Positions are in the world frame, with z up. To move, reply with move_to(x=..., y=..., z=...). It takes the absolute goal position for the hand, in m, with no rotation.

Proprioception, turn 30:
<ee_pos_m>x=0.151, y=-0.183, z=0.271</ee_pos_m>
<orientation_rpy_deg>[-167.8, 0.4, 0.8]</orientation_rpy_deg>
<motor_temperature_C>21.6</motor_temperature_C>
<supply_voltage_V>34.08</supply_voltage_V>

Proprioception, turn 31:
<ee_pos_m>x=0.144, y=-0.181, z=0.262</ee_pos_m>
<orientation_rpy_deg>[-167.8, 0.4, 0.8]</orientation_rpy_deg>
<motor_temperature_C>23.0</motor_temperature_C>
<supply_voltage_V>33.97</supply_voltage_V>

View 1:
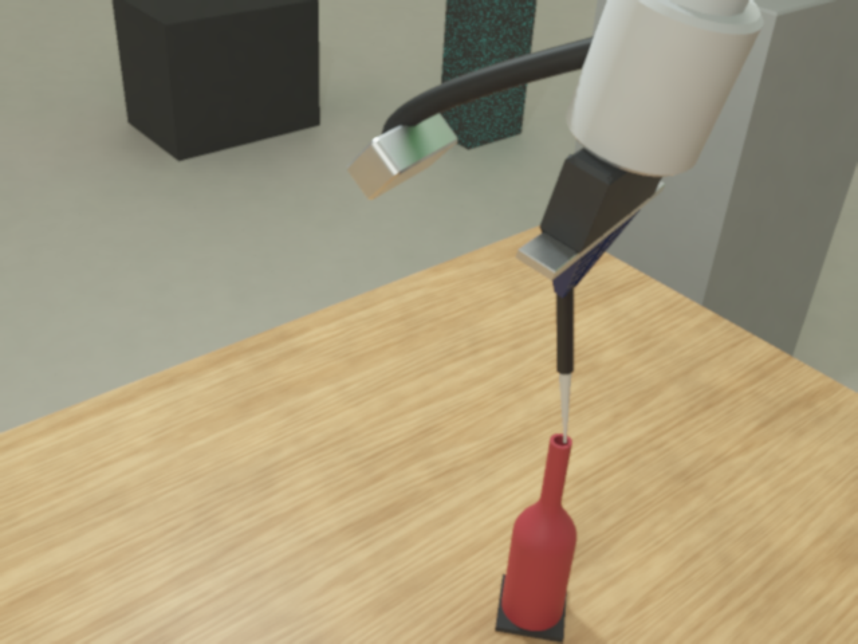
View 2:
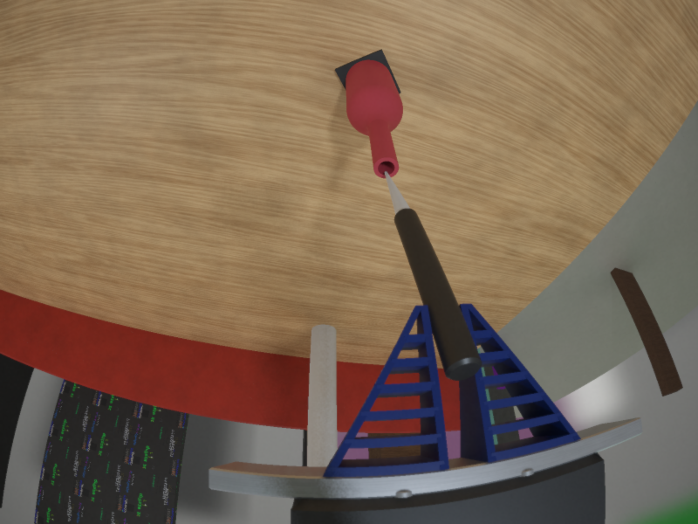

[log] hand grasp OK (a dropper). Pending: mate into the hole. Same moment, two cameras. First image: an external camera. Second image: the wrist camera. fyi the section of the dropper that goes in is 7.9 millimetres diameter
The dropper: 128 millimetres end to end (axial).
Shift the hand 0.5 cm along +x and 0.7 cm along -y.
move_to(x=0.149, y=-0.188, z=0.262)
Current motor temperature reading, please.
23.0 C
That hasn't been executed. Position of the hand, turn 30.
x=0.151, y=-0.183, z=0.271
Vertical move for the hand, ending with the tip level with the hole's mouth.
move_to(x=0.144, y=-0.181, z=0.262)
